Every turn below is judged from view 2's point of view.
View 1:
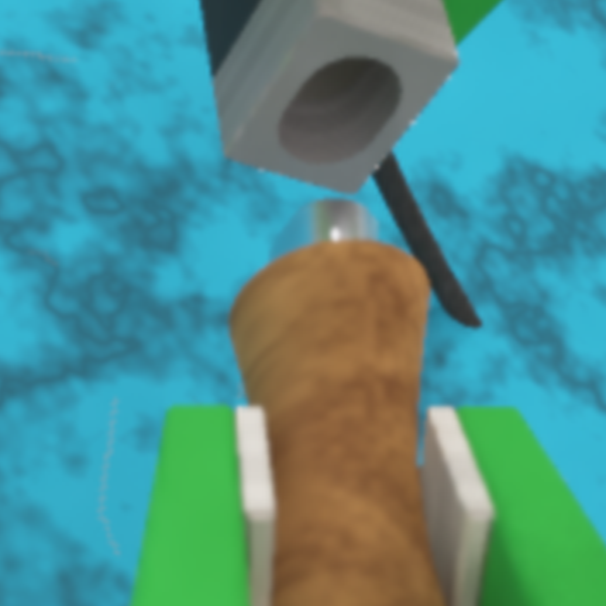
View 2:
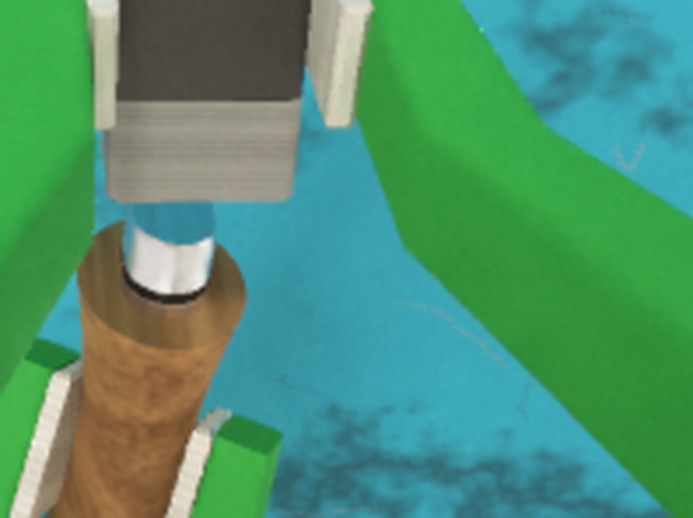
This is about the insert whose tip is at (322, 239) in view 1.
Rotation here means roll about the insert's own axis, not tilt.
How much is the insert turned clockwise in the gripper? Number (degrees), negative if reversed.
-26
